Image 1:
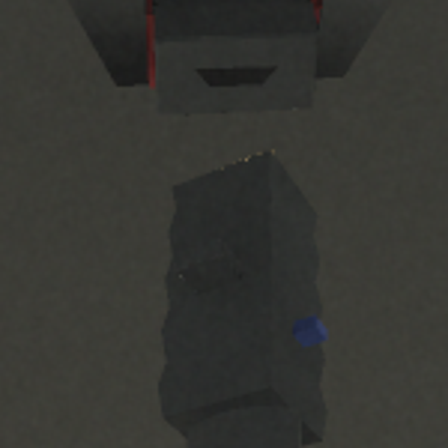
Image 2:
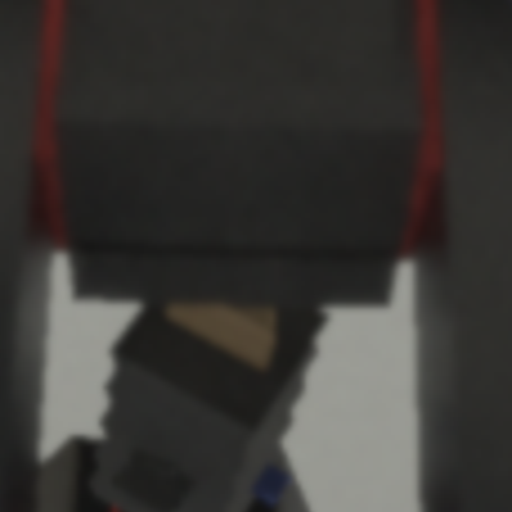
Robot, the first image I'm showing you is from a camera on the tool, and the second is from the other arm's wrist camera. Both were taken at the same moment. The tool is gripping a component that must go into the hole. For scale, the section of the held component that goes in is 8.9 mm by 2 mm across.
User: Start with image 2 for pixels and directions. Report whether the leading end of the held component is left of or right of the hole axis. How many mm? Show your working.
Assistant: Leading end at [230, 297], hole at [232, 225]
Gap along the axis ≈ 14.2 mm
Pushed straight in, it lands at [234, 202]
Its miss has a component of 1.0 px right
Scale that way ≈ 14.61 px/mm
Offset = 1.0 / 14.61 = 0.1 mm
So: 0.1 mm right

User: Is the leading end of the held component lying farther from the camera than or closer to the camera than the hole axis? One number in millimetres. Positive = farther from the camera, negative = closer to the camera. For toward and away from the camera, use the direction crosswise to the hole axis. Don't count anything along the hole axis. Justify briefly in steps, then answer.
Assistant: Image 2: leading end at [230, 297], hole at [232, 225]
Image 1: leading end at [246, 164], hole at [236, 76]
Let g be the gap along the axis, d the offset away from image 2's camera, and s the offset to the right in image 2
s ≈ 0.1 mm
In image 2 it looks 5.5 mm out along the axis: 0.51 g - 0.86 d = 5.5
In image 1 it looks 10.8 mm out along the axis: 0.66 g + 0.75 d + 0.07 s = 10.8
Solving: g = 14.1 mm, d = 2.0 mm
So: 2.0

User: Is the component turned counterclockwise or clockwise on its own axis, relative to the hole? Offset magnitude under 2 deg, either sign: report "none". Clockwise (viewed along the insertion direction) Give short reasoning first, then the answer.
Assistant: Across its leading end, its midline runs from [182, 270] to [280, 324]
Matched to the hole, that would run from [174, 293] to [287, 300]
So it's rolled about 29° counterclockwise
So: counterclockwise

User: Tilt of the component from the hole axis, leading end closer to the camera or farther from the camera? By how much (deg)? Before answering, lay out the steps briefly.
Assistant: Leading end at [230, 297]
30 mm back along its center line: [192, 450]
If it were straight, that would be at [224, 449]
The difference has a component of 2.5 px closer to the camera
At about 9.92 px/mm, that's 2.5 / 9.92 = 0.3 mm
Its back end leans asin(0.3 / 30) = 1° that way, so its leading end points farther from the camera
So: 1 deg farther

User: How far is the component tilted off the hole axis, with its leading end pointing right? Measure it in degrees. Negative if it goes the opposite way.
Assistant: 5

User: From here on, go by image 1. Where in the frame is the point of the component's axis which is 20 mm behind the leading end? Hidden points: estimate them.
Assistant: [244, 292]

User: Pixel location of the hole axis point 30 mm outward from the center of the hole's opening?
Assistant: [257, 253]

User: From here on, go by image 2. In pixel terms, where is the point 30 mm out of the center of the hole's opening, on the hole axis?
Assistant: [225, 404]

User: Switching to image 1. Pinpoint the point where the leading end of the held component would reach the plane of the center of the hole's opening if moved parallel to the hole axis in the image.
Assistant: [236, 88]
